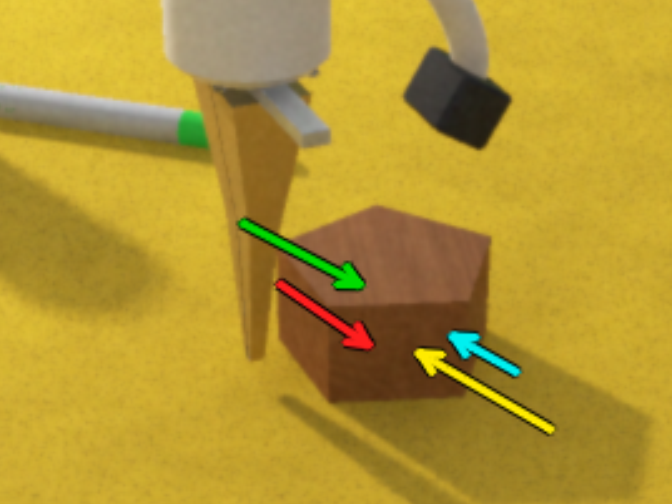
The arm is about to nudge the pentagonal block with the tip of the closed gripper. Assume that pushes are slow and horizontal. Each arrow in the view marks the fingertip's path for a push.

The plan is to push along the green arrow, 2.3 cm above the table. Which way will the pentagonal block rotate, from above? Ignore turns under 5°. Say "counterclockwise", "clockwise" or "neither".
neither
